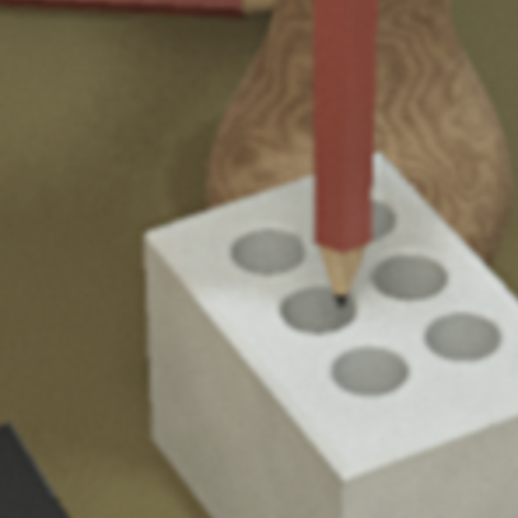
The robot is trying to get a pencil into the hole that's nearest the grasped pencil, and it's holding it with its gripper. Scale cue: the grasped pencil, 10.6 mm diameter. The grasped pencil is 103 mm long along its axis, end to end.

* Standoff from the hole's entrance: 1.7 mm
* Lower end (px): (341, 306)
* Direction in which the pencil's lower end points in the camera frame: [0.05, 0.70, 0.71]
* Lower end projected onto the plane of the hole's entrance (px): (341, 314)
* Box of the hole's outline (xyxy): [279, 283, 356, 332]
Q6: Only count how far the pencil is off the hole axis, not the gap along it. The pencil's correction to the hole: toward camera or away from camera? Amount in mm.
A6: Away from camera, 1.7 mm.
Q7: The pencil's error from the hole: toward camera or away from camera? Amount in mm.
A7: Toward camera, 1.7 mm.
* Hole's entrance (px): (317, 307)
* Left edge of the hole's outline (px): (279, 307)
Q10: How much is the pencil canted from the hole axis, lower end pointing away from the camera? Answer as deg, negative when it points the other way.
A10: 0.0
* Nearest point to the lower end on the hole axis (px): (318, 299)
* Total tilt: 0.0 degrees
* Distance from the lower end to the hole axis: 4.1 mm
